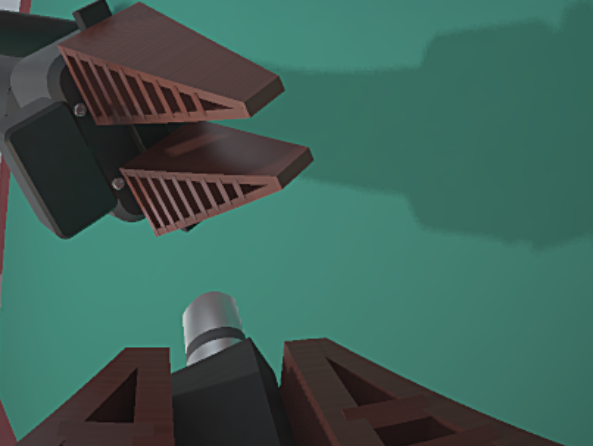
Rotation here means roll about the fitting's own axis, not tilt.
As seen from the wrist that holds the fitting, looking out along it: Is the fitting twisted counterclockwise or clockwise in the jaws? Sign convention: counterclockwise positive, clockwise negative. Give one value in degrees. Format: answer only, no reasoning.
+30
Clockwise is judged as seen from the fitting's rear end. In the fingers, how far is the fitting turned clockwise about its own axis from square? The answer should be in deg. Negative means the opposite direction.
-30
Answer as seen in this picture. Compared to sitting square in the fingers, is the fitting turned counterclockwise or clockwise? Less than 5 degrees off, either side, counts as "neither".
counterclockwise
